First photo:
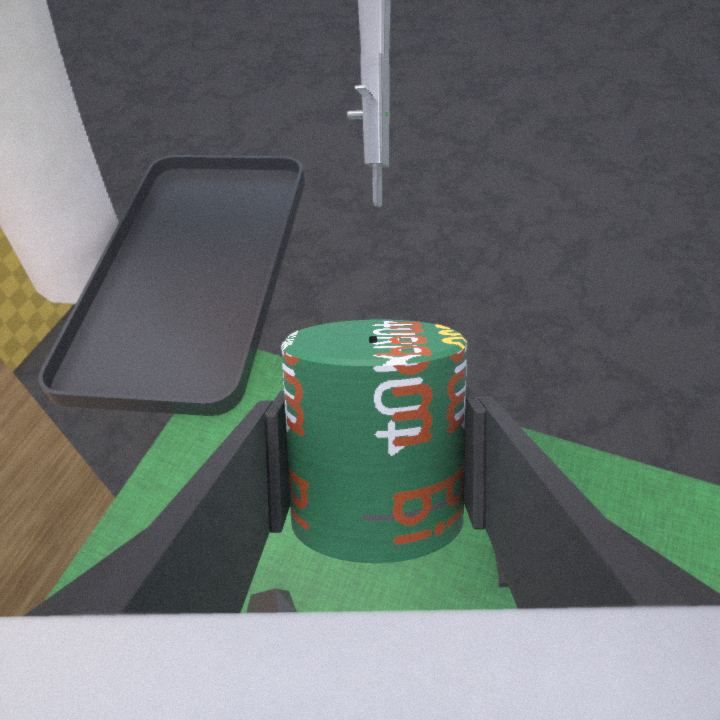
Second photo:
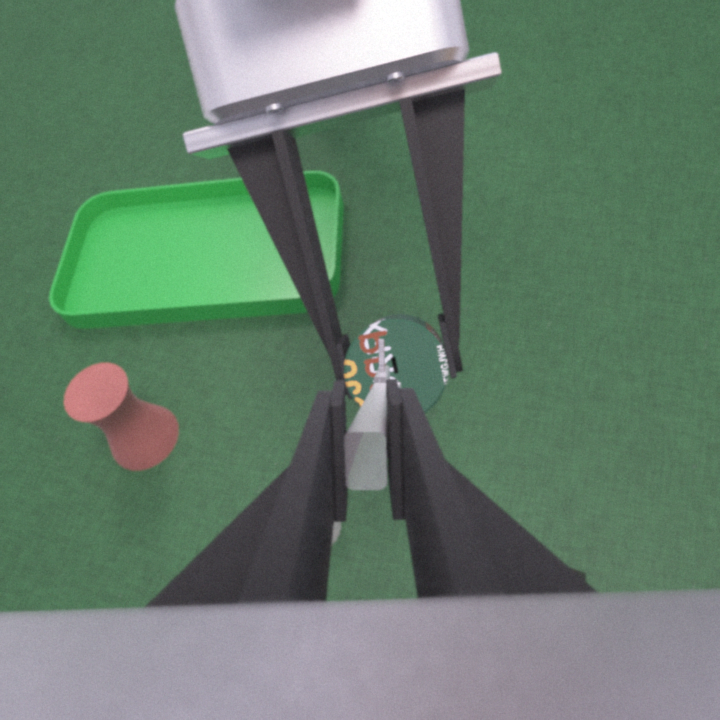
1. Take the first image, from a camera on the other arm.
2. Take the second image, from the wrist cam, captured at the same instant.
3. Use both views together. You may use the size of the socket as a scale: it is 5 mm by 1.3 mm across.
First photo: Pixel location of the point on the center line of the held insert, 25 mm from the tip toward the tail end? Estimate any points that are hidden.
(374, 29)
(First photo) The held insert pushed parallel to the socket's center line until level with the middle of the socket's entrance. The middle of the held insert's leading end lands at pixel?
(379, 340)
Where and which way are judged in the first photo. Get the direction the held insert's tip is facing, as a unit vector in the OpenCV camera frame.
[0.02, 0.99, 0.17]
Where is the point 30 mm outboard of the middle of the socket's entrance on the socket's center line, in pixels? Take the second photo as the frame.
(387, 380)
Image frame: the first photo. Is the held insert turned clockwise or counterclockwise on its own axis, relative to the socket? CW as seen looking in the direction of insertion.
clockwise
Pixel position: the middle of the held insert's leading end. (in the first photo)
(377, 206)
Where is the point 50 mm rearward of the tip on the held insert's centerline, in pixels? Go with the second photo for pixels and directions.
(371, 432)
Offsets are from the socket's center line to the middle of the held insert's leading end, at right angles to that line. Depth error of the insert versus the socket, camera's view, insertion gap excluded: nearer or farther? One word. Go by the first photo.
nearer
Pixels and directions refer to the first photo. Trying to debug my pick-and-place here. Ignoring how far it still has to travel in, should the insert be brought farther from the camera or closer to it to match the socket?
Farther
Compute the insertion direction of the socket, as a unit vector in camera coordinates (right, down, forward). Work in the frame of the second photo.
[0.09, -0.10, 0.99]
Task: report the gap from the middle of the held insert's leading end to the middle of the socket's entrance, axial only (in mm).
20.8 mm
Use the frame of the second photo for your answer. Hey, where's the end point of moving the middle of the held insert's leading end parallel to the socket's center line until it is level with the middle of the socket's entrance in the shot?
(390, 363)
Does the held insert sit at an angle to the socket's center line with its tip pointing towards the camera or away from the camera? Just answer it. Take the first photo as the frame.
towards
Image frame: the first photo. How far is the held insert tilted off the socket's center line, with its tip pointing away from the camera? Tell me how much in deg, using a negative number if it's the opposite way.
-5
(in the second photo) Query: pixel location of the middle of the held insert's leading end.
(385, 373)
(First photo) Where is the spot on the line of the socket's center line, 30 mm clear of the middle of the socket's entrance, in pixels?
(369, 142)
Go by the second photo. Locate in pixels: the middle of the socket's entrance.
(394, 365)
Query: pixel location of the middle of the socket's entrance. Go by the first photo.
(373, 339)
